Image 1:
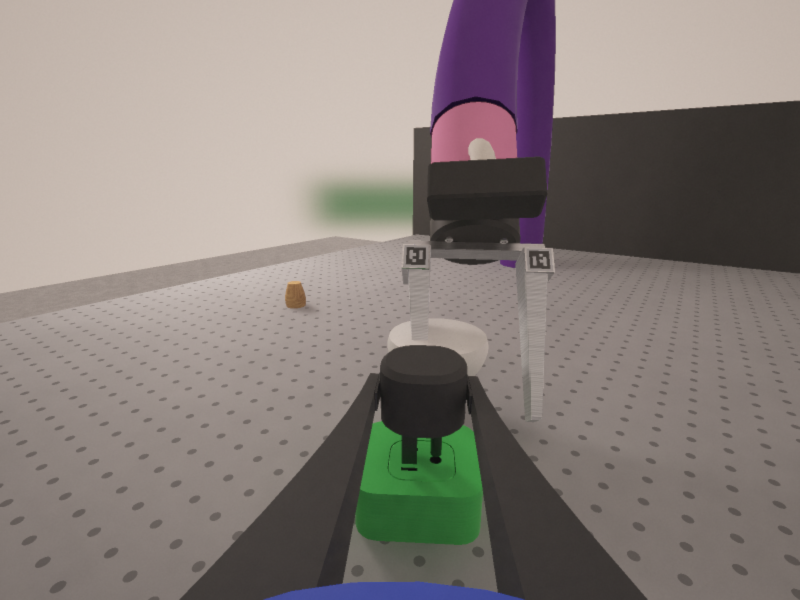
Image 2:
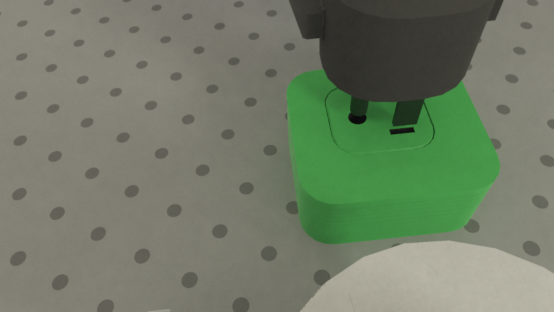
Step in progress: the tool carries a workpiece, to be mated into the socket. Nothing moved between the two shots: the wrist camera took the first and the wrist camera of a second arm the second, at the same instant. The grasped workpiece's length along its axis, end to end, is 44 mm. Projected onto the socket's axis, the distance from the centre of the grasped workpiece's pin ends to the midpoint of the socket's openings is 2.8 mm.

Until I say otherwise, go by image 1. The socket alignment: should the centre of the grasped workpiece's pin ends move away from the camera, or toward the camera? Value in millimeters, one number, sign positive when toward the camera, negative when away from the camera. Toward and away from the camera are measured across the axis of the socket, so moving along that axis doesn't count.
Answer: 0.0

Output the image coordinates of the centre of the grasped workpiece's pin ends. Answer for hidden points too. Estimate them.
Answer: (421, 453)

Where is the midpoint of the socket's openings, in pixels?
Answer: (421, 459)

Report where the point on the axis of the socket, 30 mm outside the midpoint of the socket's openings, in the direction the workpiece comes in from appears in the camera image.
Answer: (423, 397)

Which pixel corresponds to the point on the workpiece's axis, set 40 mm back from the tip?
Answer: (423, 368)

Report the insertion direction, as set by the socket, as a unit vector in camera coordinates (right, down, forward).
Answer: [0.00, 0.95, 0.30]

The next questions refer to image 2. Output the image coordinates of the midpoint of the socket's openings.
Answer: (378, 115)

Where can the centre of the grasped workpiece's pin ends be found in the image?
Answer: (379, 108)

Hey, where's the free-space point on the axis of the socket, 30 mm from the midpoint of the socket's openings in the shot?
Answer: (396, 27)

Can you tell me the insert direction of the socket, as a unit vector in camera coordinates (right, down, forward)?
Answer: [0.05, 0.59, 0.81]

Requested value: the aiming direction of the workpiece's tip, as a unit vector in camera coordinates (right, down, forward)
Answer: [0.05, 0.59, 0.81]

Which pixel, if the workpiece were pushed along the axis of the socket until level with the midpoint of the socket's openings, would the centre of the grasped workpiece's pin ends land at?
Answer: (378, 115)

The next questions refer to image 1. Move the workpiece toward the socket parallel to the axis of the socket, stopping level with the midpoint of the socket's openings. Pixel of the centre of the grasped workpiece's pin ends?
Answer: (421, 459)
